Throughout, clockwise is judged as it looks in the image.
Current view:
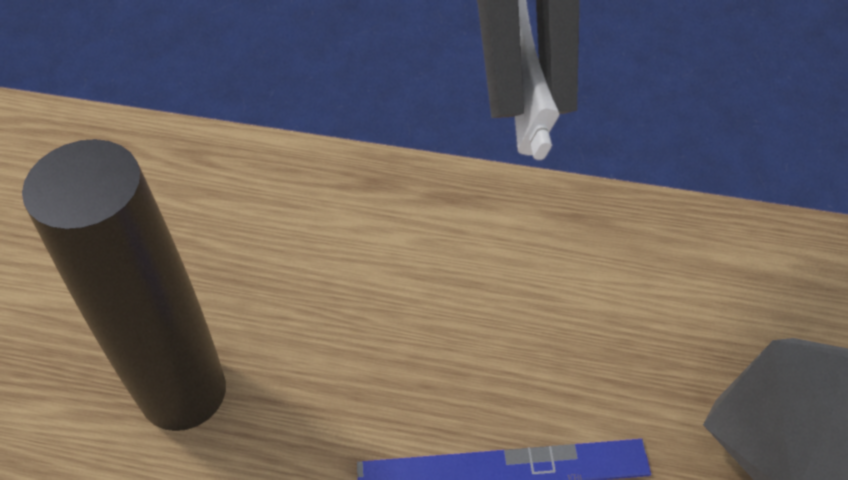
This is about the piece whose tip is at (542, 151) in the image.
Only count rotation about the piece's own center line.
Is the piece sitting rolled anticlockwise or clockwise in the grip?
Clockwise
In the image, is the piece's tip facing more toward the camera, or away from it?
Toward
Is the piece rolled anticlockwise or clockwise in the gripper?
Clockwise
